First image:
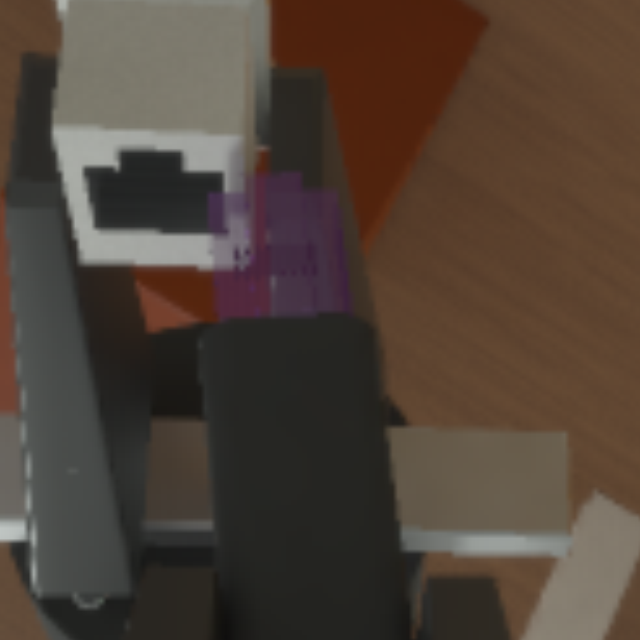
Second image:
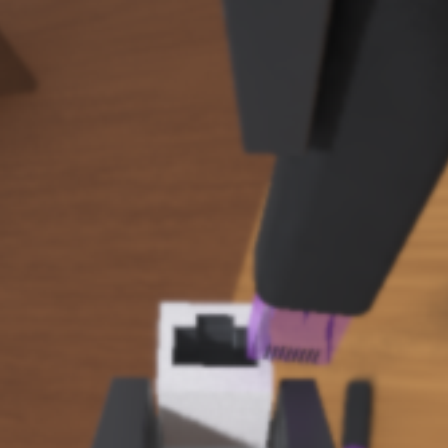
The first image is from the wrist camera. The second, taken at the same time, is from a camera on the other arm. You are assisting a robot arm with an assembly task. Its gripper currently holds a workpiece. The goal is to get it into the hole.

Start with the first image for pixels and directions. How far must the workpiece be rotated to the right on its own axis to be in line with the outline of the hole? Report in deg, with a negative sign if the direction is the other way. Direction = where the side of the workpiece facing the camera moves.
-0.7

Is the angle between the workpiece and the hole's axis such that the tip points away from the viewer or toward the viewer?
Toward

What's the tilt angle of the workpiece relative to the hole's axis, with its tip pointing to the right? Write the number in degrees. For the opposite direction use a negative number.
-6.9

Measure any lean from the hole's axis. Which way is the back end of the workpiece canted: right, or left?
It's canted right.

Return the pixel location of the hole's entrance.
[157, 202]

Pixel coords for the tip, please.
[272, 216]

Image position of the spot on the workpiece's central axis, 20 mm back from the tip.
[292, 403]

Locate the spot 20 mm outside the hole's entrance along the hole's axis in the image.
[142, 378]

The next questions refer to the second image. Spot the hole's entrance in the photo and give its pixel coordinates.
[215, 346]

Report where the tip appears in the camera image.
[287, 343]

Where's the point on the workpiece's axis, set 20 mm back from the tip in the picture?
[323, 250]

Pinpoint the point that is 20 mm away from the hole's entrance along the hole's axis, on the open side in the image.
[215, 242]

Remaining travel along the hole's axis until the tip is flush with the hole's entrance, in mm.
1 mm

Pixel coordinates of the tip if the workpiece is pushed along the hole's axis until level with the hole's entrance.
[287, 347]

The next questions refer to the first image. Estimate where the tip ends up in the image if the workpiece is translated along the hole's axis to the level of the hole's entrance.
[273, 207]

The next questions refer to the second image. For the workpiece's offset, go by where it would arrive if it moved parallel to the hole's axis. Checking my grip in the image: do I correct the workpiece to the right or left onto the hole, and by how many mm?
Left, 10 mm

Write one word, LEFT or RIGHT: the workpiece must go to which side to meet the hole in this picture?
LEFT
